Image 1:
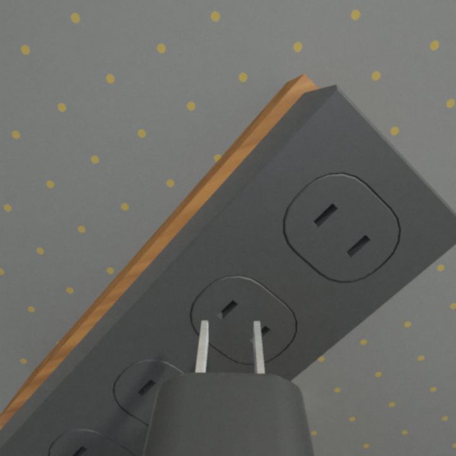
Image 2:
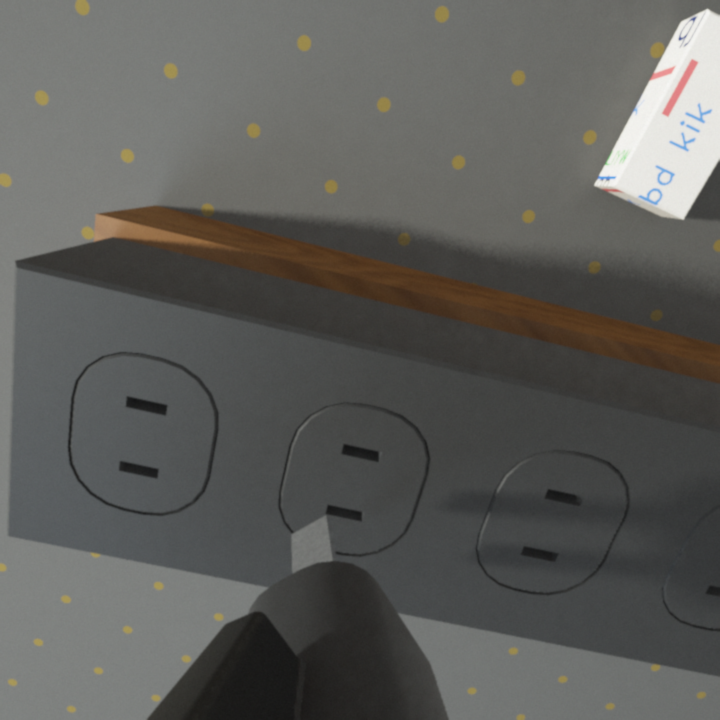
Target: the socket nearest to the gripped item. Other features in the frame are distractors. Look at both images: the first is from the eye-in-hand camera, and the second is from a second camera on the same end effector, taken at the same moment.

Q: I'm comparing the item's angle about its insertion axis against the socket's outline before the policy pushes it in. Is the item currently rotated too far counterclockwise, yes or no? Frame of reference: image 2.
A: Yes.

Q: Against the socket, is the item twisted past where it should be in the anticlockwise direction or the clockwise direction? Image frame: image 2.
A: anticlockwise
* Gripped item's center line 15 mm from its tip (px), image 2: [340, 624]
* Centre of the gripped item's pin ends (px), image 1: [230, 329]
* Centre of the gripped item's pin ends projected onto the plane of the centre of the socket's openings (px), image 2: [334, 513]
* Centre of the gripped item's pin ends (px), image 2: [330, 555]

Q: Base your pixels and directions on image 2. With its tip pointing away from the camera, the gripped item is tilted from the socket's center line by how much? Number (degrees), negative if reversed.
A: 4

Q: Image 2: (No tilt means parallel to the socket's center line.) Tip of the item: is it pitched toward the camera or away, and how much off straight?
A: Away, 4°
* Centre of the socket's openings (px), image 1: [243, 322]
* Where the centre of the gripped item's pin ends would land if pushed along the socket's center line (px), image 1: [230, 304]
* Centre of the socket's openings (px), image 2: [353, 483]
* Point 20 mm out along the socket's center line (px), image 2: [350, 560]

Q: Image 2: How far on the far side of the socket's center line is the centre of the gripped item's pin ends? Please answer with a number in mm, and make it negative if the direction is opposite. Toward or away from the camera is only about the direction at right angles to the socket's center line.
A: 6.4

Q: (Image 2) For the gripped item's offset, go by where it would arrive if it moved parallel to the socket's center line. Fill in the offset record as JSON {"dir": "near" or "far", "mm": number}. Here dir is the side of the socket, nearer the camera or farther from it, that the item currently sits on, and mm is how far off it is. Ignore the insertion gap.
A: {"dir": "far", "mm": 6.4}

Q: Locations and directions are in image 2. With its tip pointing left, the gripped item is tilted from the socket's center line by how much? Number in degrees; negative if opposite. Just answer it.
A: 8

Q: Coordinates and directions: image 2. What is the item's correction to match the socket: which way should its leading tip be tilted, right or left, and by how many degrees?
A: Right, 8 degrees
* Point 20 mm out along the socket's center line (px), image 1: [247, 374]
